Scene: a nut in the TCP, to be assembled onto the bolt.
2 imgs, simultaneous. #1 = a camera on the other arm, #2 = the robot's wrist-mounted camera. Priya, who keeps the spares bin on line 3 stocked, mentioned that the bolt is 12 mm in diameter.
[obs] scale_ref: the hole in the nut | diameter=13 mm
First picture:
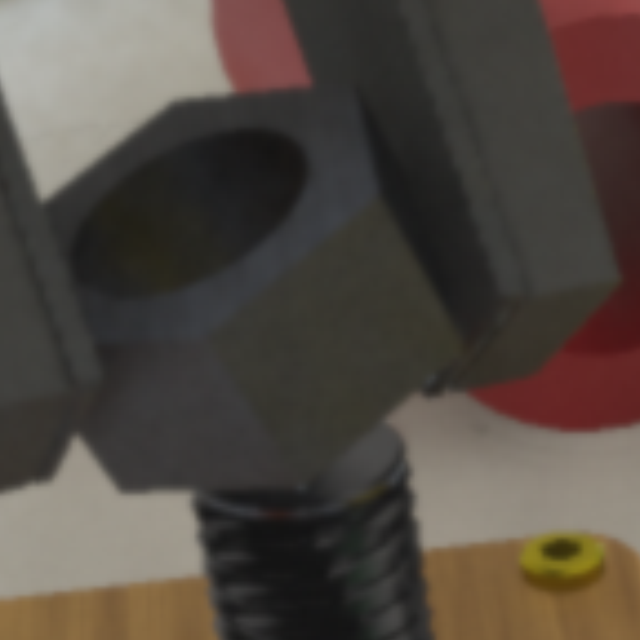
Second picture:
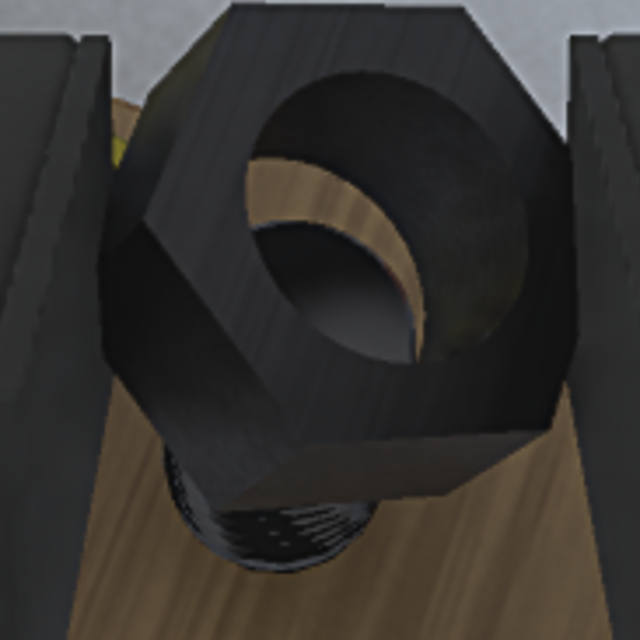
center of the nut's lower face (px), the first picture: [285, 364]
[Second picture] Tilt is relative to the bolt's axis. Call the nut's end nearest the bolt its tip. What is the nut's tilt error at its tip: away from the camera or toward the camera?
The tip is off by 3° toward the camera.
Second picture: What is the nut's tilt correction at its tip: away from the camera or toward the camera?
The tip needs 3° away from the camera.
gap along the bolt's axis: 5.2 mm
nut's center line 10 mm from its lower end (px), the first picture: [190, 214]
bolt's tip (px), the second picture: [292, 333]
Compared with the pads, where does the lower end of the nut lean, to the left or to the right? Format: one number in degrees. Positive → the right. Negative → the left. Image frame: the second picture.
-24
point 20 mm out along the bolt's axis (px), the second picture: [313, 167]
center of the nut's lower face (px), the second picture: [292, 294]
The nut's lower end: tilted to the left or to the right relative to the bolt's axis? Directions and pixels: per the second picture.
left
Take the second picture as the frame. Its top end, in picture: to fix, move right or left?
left
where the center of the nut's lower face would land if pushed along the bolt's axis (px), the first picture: [299, 451]
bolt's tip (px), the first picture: [296, 452]
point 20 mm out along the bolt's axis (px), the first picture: [237, 94]
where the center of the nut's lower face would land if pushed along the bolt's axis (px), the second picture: [288, 333]
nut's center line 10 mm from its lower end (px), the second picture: [387, 215]
